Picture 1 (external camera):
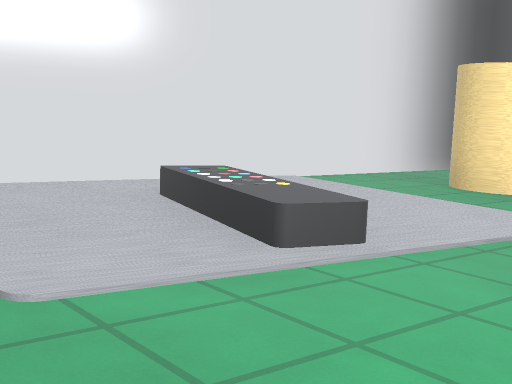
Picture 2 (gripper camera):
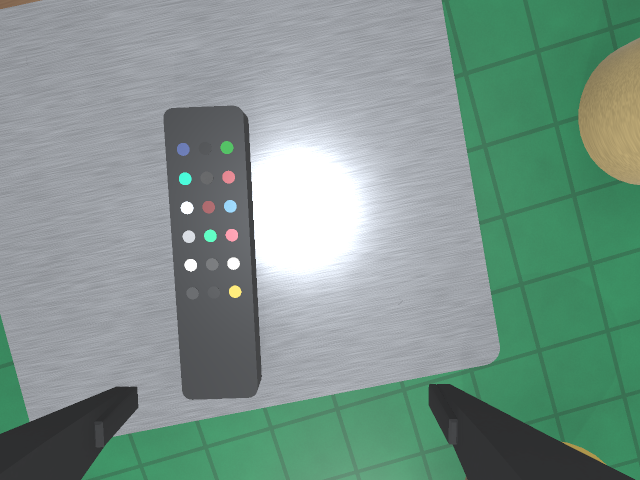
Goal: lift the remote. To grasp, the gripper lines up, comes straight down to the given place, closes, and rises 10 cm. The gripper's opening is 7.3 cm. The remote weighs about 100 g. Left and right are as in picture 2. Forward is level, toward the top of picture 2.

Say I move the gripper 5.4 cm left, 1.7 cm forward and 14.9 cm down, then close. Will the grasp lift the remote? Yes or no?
Yes

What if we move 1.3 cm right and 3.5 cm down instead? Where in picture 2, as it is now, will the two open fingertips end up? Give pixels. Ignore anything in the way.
(222, 349) and (443, 347)

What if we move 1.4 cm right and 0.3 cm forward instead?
(195, 384) and (486, 382)

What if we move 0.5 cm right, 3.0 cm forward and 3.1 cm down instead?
(191, 261) and (423, 259)

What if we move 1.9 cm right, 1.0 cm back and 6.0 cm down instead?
(252, 352) and (440, 350)

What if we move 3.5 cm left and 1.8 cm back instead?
(6, 465) and (291, 463)
